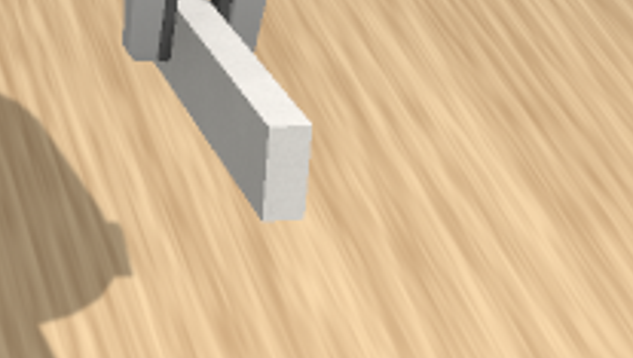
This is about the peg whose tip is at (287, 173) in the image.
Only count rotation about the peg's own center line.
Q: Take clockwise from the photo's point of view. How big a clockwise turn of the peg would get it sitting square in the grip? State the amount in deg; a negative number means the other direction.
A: 5
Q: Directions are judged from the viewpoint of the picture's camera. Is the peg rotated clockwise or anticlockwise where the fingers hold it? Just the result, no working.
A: anticlockwise
